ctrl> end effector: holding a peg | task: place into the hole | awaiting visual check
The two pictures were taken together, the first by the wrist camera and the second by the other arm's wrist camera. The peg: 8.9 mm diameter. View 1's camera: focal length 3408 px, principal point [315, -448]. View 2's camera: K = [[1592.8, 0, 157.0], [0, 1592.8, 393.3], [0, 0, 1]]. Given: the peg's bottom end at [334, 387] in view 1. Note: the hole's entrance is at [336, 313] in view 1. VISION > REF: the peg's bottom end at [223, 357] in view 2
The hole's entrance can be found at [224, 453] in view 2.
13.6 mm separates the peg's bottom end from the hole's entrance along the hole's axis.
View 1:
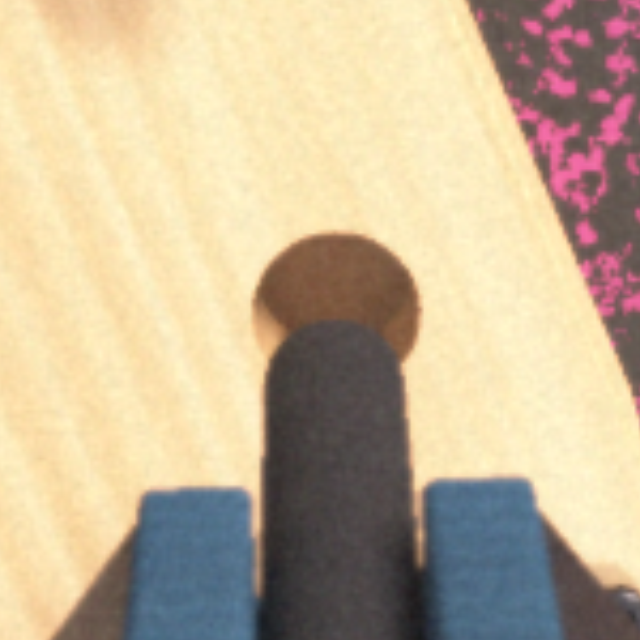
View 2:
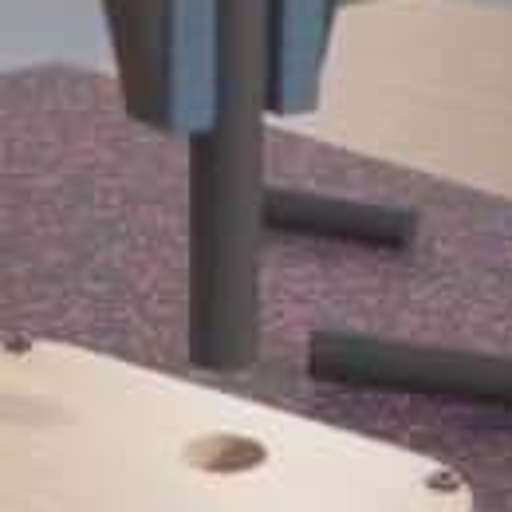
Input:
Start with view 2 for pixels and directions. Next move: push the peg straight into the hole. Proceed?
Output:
Yes. It's lined up and straight, so guide it straight in.

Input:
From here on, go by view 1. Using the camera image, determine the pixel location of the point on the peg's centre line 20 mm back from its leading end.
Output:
[338, 515]

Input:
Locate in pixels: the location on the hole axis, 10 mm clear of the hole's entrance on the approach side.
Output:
[338, 367]

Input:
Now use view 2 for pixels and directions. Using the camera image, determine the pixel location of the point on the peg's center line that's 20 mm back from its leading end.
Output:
[225, 204]

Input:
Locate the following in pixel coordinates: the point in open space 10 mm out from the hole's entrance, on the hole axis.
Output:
[225, 382]

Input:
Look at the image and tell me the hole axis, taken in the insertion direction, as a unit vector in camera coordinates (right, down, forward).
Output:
[0.01, 0.90, 0.43]

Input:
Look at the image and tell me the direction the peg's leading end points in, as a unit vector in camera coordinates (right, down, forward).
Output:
[0.01, 0.90, 0.43]

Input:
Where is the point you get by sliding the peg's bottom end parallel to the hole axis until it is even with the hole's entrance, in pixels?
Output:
[222, 453]

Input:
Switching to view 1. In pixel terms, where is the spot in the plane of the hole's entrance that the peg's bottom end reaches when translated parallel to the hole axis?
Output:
[331, 313]
